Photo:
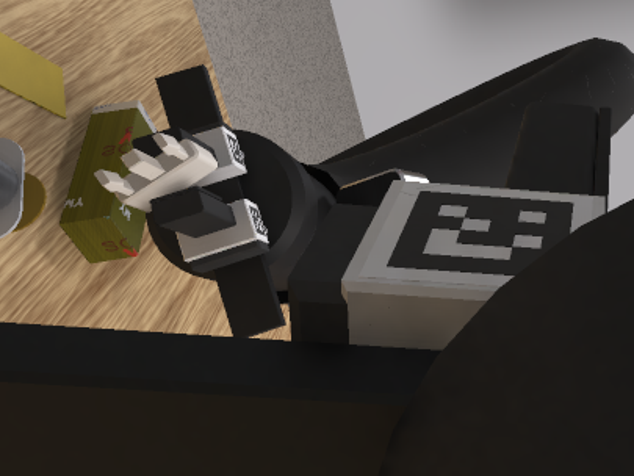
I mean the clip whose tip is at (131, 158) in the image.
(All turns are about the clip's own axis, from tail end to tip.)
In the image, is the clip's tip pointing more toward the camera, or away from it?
toward
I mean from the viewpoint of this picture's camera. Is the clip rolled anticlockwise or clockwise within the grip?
anticlockwise
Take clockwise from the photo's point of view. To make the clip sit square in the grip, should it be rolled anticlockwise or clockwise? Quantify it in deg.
clockwise, 17°
